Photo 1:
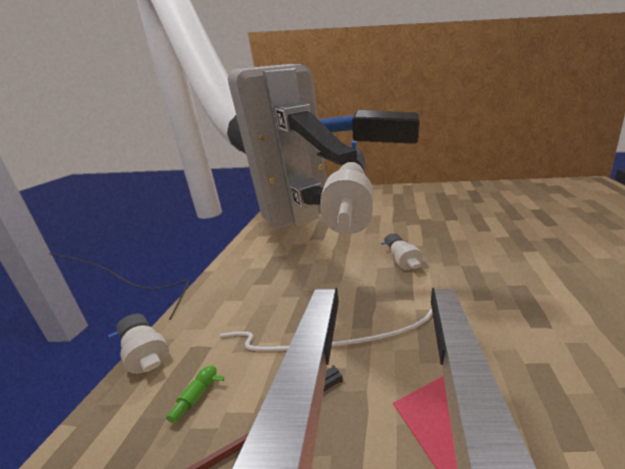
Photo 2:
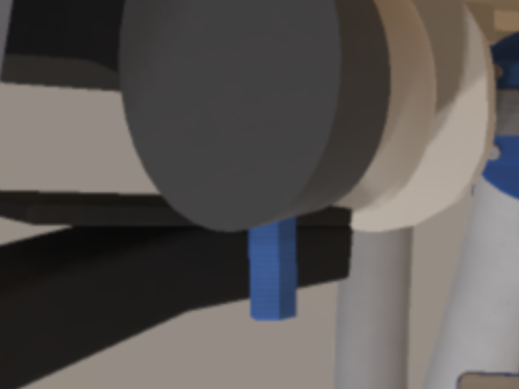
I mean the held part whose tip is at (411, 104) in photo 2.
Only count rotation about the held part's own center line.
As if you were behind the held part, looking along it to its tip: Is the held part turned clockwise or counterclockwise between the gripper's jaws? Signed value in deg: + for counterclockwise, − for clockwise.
6
